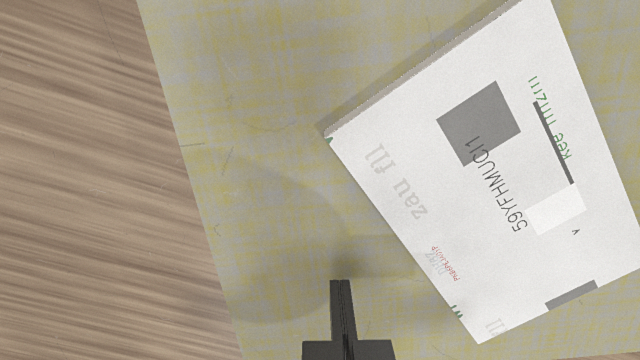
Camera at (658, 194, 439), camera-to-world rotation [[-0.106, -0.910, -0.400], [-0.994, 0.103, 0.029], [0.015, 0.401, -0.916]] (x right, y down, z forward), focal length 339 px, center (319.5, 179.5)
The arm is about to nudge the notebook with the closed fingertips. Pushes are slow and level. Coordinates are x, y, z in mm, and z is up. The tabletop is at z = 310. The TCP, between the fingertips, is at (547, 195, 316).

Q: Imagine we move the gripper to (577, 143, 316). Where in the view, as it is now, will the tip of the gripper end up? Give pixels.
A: (456, 226)

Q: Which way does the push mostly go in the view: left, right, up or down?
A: right

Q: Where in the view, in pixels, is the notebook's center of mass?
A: (496, 199)

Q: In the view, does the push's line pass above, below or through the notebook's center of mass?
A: Through it

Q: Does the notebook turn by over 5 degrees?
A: No.

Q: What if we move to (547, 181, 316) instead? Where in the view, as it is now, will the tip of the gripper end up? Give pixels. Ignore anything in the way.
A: (369, 289)
